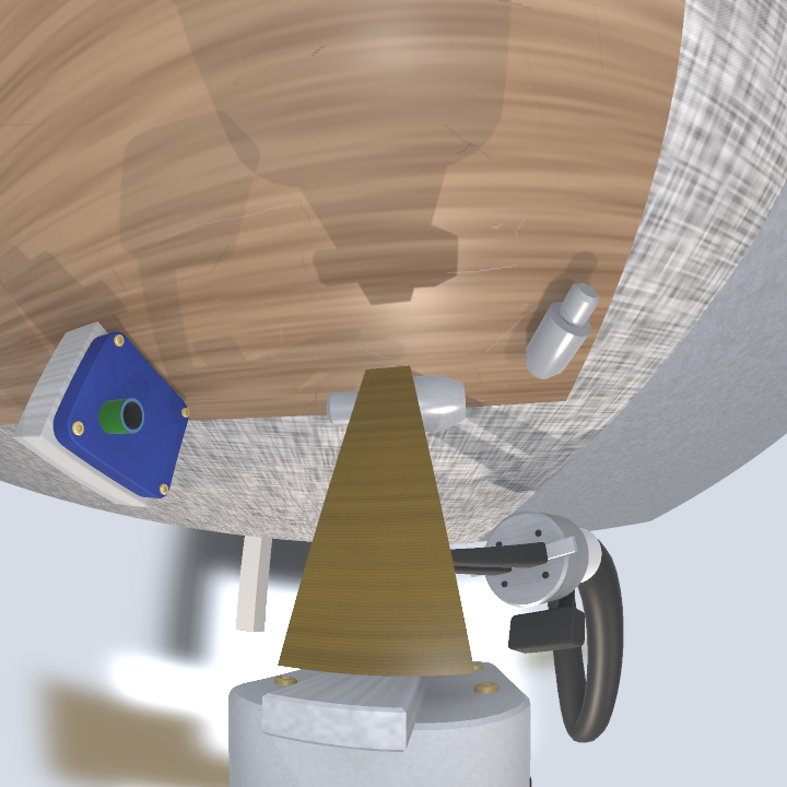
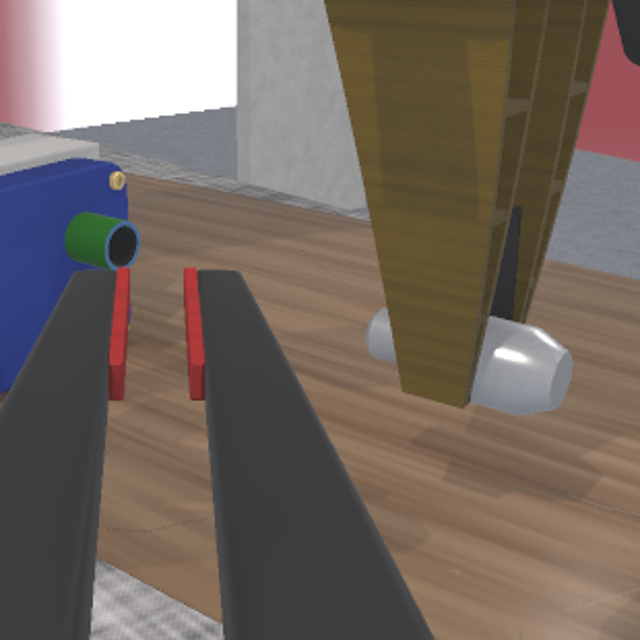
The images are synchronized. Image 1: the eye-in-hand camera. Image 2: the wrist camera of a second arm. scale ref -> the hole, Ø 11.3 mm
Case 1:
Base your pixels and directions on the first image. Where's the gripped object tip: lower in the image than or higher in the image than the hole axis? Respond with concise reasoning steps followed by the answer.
Tip at x=329, y=409, hole at x=132, y=415
Gap along the axis ≈ 81.2 mm
Pushed straight in, it lands at x=146, y=422
Its miss has a component of 8.1 px down in the image
Scale that way ≈ 2.49 px/mm
Offset = 8.1 / 2.49 = 3.3 mm
Answer: Lower
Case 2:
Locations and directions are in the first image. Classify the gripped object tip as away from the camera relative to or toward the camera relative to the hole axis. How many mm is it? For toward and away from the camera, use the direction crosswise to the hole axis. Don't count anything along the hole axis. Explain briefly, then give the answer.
The first image: tip at x=329, y=409, hole at x=132, y=415
The second image: tip at x=375, y=330, hole at x=122, y=246
Let g be the gap along the axis, d the offset away from the first image's camera, and s the offset downward in the first image
s ≈ 3.3 mm
In the first image it looks 61.3 mm out along the axis: 0.68 g + 0.73 d - 0.01 s = 61.3
In the second image it looks 56.3 mm out along the axis: 0.75 g - 0.36 d - 0.55 s = 56.3
Solving: g = 81.4 mm, d = 8.2 mm
Answer: 8.2 mm away
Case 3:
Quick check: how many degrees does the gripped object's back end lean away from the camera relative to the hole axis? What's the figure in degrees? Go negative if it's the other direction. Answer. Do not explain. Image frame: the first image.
1
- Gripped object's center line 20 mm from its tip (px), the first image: x=390, y=406
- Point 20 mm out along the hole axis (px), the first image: x=167, y=412
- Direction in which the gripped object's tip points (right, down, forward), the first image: [-0.99, 0.06, 0.09]
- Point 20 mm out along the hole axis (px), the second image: x=180, y=260
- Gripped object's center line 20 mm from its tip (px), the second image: x=457, y=352
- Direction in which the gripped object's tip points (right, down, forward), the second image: [-0.73, -0.20, 0.65]
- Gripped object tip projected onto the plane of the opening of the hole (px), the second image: x=100, y=260
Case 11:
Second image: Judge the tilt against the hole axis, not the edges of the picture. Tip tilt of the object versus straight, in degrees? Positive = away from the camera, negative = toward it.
+2°
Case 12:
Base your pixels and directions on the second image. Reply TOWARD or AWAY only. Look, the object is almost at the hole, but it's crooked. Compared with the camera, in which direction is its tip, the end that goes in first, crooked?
AWAY
